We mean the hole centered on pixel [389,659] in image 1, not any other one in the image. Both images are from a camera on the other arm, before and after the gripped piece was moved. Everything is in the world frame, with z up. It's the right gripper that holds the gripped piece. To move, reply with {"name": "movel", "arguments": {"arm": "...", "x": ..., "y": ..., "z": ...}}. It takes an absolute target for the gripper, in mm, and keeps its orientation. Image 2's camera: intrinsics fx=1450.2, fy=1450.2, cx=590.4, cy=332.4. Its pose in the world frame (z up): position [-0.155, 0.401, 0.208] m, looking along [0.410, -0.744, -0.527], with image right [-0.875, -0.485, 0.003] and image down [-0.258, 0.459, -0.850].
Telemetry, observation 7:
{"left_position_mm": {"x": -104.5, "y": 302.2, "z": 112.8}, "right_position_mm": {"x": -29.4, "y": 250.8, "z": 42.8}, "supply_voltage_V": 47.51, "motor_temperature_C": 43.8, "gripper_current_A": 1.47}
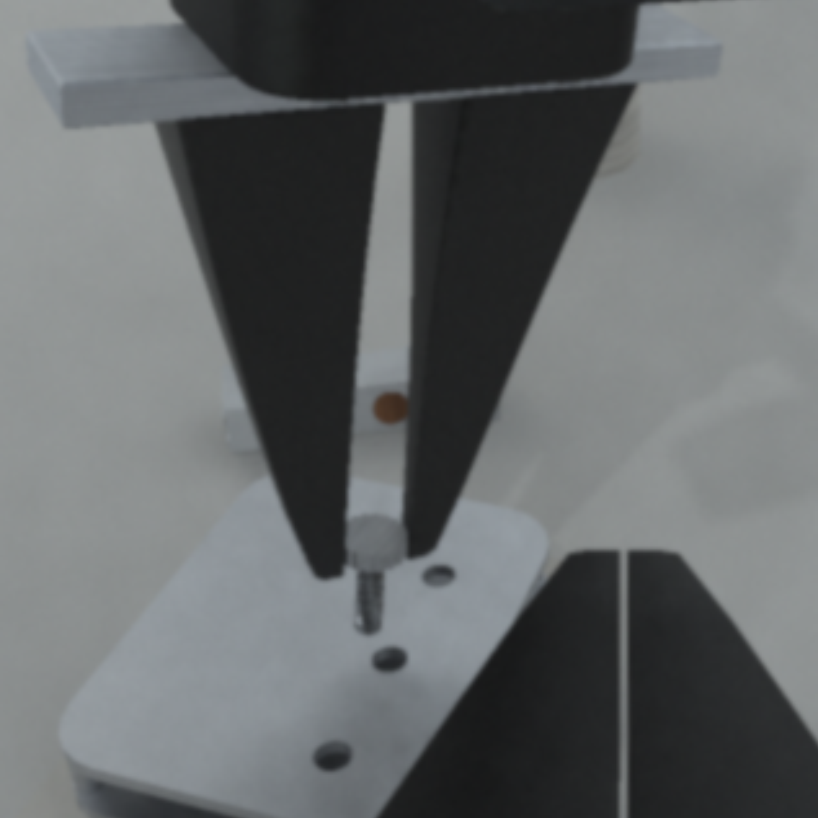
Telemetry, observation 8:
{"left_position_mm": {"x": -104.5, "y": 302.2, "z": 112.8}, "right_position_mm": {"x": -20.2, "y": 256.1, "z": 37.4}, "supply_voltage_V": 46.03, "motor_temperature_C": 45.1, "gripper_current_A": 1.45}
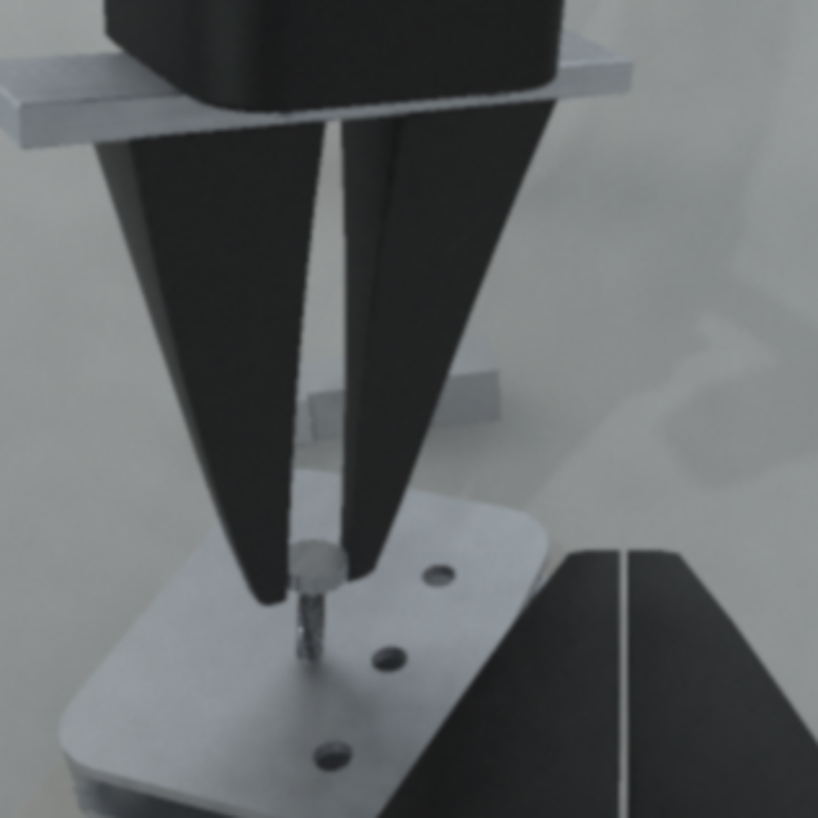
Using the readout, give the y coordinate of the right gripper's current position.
256.1 mm
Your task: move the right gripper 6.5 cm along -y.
{"name": "movel", "arguments": {"arm": "right", "x": -20.2, "y": 191.1, "z": 37.4}}
